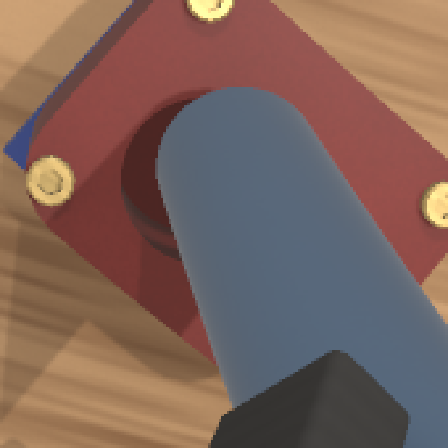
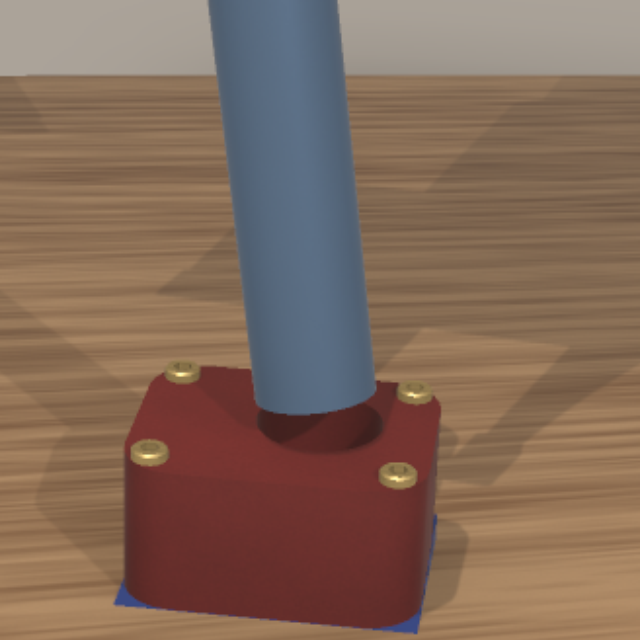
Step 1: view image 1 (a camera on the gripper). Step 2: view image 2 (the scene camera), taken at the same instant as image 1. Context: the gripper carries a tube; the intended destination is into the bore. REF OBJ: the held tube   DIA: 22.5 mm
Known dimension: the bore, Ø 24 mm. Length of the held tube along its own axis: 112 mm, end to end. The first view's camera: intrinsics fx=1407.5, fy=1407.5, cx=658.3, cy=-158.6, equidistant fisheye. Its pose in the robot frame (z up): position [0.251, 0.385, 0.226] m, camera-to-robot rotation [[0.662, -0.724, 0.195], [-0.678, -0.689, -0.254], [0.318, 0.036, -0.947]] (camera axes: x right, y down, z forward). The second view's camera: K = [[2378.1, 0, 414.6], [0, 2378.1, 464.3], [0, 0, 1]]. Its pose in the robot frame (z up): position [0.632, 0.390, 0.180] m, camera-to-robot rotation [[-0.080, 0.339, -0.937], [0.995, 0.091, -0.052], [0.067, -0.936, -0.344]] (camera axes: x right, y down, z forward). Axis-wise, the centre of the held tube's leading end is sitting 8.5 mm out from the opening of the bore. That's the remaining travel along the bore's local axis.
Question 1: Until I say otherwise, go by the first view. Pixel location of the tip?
(238, 166)
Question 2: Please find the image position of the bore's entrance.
(205, 182)
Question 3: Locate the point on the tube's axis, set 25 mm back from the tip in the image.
(273, 237)
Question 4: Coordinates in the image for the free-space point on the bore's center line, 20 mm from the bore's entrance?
(220, 209)
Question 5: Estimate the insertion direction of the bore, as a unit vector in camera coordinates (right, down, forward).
[-0.41, 0.06, 0.91]
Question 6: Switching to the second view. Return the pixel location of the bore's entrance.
(319, 421)
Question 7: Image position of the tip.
(315, 393)
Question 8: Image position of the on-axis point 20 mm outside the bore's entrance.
(323, 325)
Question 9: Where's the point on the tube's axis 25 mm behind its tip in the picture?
(301, 263)
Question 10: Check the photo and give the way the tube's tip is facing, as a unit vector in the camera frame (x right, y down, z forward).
[0.09, 0.93, 0.35]
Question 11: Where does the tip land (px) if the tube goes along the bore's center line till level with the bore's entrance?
(314, 434)
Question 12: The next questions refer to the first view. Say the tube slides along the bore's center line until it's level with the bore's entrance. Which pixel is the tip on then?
(231, 156)
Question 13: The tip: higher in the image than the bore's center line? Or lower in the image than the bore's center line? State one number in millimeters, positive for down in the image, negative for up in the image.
-3.6
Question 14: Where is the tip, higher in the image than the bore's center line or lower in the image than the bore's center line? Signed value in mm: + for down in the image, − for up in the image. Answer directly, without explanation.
-3.6
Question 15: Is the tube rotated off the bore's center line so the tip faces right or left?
Left
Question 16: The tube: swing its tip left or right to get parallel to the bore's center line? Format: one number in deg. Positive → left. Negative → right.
-2
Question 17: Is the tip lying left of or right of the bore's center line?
Right
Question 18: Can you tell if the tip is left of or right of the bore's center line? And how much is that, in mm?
3.8 mm right
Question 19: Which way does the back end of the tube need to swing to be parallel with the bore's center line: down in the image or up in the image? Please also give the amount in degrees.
11° up
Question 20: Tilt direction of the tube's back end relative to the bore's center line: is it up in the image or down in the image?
Down
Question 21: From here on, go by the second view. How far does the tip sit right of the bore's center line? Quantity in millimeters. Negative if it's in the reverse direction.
-1.0
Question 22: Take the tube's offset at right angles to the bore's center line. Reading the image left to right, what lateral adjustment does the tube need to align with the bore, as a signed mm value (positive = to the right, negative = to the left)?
+1.0 mm
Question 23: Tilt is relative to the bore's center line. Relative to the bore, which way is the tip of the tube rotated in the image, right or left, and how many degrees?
Right, 8 degrees
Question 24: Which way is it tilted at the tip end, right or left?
right
